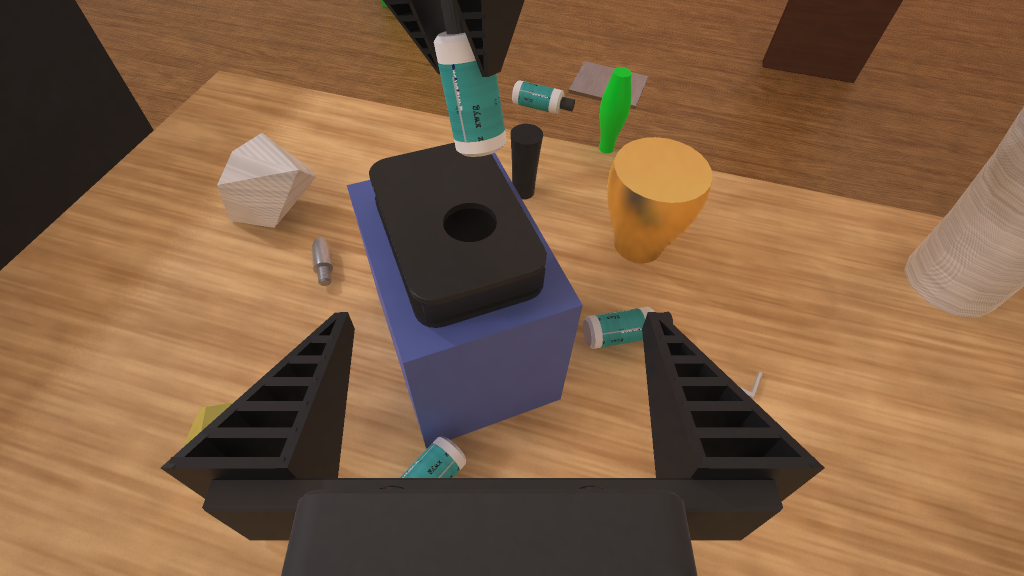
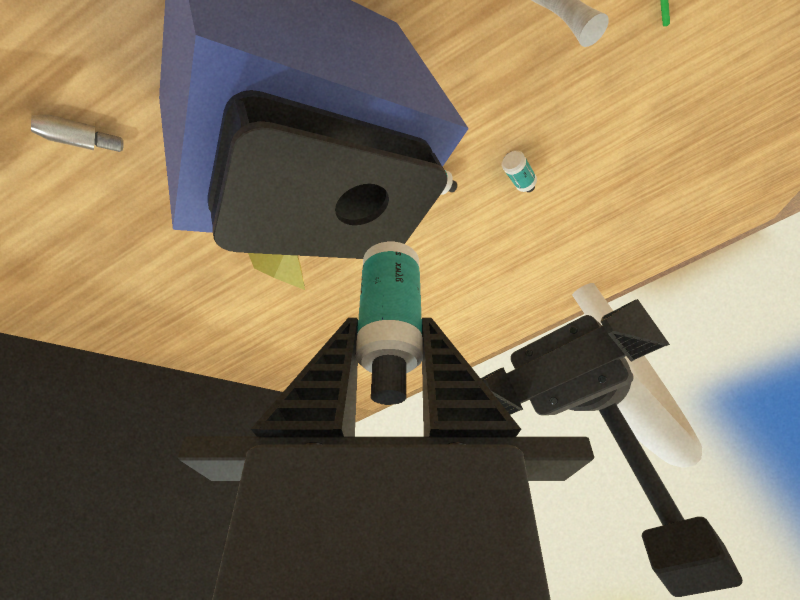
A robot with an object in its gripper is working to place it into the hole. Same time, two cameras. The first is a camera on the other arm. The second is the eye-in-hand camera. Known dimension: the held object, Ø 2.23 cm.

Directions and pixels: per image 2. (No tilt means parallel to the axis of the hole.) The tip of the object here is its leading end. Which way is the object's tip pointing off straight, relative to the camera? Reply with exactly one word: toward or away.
away

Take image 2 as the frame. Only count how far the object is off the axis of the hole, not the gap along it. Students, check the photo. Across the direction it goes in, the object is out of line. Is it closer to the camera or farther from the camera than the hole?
Closer

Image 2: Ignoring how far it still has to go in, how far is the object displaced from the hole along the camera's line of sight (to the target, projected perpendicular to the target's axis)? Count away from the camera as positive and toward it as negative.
-9 mm

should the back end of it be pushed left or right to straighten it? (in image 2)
right
